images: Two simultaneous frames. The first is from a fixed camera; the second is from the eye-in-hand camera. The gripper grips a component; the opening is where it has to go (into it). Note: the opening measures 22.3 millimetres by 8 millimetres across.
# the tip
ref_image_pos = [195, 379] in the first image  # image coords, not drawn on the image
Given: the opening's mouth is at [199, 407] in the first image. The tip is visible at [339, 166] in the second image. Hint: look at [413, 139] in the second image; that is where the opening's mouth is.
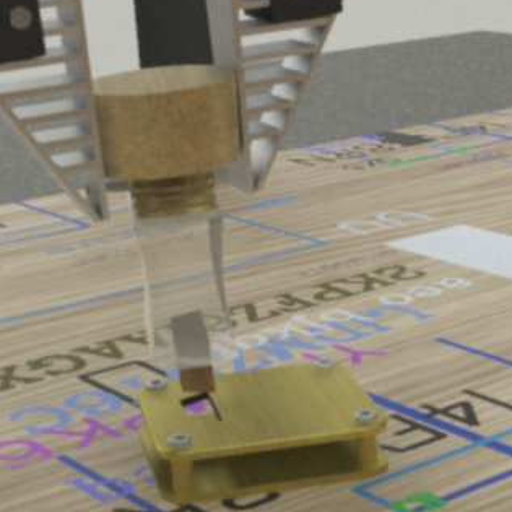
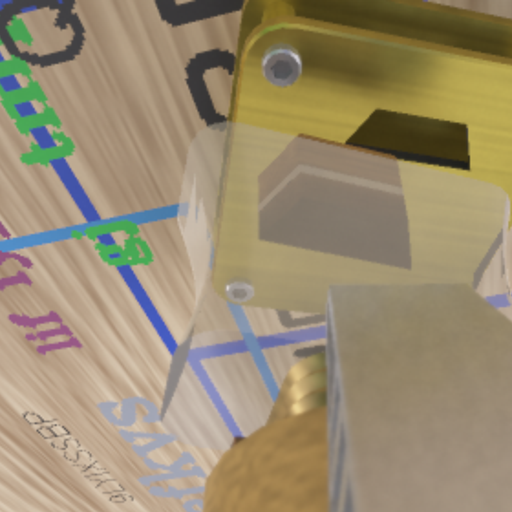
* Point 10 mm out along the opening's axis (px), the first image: [196, 370]
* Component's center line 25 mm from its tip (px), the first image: [183, 280]
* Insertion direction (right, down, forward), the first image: [0.04, 0.94, 0.33]
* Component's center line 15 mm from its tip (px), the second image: [347, 238]
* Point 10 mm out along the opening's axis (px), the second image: [421, 182]
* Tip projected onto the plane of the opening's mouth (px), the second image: [333, 111]
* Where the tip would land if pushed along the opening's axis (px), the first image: [199, 427]
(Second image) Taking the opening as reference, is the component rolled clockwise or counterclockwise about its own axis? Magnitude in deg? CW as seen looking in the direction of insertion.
4.2 deg clockwise
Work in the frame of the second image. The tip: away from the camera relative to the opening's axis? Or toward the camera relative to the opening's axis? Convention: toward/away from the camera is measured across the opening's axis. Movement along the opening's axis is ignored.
Toward
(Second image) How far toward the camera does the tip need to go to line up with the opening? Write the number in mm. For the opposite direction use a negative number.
-7
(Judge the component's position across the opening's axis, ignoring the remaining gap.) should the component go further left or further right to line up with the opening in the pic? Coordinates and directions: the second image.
further right
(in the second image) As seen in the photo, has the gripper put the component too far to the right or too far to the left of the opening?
It has put it too far to the left.
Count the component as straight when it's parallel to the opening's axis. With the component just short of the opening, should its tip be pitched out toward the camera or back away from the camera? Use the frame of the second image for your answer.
Out toward the camera
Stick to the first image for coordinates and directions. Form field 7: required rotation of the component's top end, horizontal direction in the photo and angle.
Right, 2.6°
